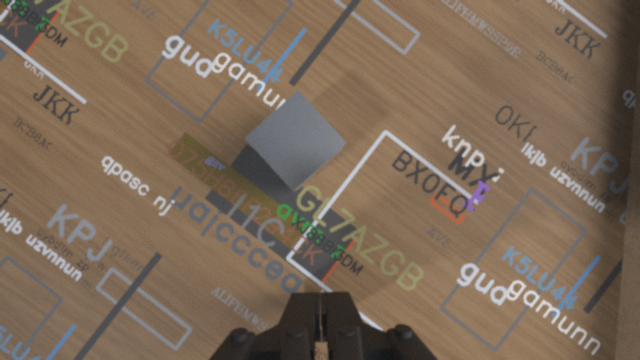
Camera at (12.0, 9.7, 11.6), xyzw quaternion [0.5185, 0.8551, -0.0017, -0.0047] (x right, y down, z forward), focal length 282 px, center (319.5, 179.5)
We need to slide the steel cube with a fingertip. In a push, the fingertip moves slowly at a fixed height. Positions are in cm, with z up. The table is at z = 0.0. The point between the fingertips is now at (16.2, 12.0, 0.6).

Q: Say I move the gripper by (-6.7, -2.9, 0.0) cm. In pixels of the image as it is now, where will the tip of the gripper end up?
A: (335, 118)

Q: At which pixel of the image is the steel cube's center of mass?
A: (298, 145)

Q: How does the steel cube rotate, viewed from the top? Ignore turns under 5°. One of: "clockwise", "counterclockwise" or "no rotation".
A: counterclockwise
